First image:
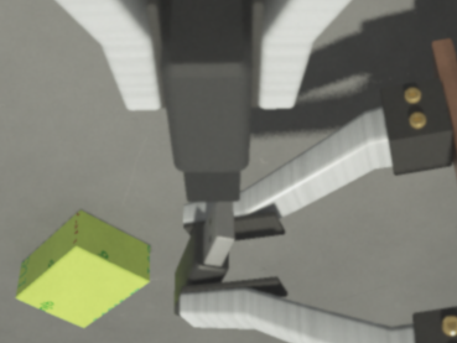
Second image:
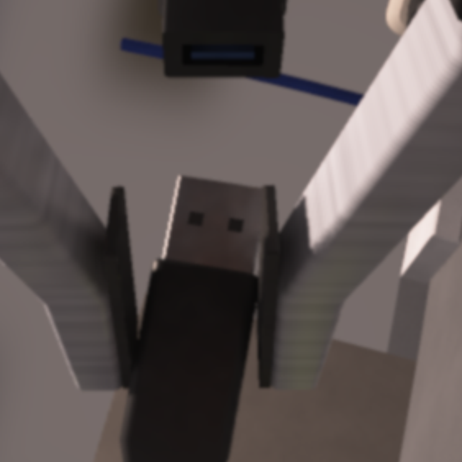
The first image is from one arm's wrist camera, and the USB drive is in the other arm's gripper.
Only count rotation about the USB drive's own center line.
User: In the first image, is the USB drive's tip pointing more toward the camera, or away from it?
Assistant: Toward

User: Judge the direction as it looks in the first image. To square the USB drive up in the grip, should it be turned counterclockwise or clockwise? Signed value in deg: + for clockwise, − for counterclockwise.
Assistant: -2

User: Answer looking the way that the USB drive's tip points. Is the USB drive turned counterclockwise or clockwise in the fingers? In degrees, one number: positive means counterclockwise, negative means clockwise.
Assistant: 2

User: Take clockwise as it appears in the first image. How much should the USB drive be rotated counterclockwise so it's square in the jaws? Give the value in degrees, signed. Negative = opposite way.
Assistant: 2
